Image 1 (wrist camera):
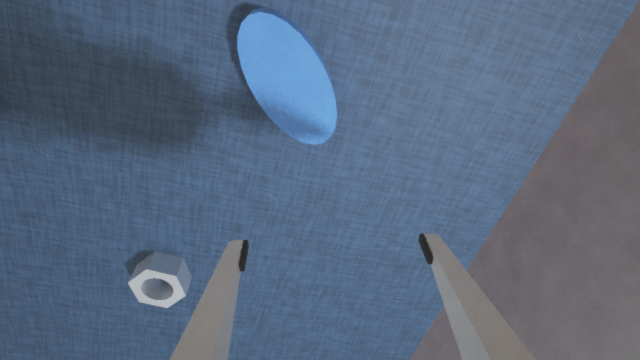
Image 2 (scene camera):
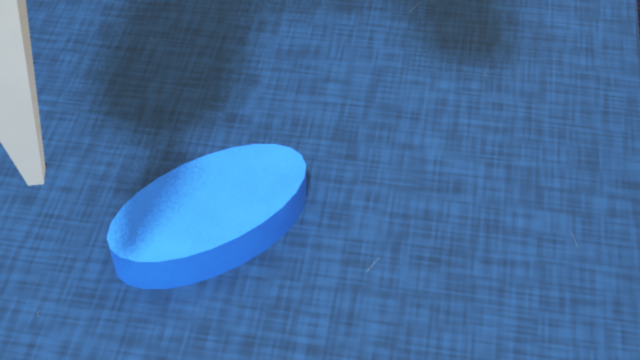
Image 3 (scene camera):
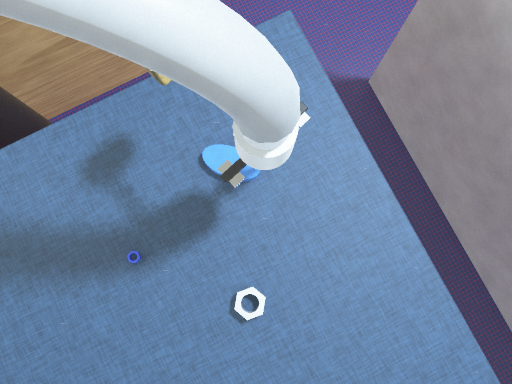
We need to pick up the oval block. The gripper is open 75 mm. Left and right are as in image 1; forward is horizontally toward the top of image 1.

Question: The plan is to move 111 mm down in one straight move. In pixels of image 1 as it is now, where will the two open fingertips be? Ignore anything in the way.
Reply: (268, 135) and (376, 132)

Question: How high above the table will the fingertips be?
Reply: -6 mm

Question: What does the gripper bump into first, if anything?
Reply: The table
